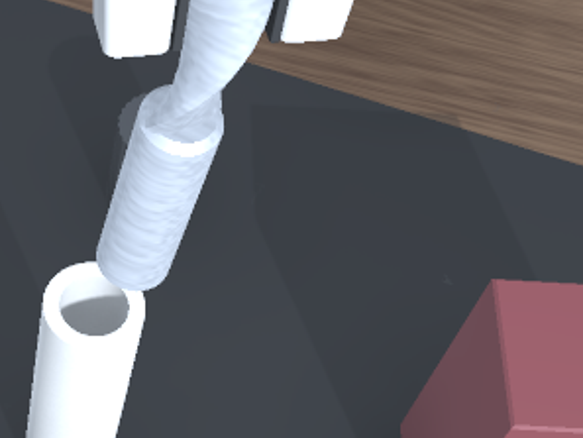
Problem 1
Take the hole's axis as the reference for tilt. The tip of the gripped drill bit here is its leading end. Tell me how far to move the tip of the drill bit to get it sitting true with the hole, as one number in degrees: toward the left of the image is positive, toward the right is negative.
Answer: -3.8°

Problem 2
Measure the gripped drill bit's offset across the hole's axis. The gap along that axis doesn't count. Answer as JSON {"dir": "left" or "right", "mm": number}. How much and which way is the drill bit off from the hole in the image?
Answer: {"dir": "right", "mm": 5.1}

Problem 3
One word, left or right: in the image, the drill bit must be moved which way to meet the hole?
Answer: left

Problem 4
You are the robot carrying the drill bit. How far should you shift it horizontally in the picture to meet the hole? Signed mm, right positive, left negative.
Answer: -5.1 mm

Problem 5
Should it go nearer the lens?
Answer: No
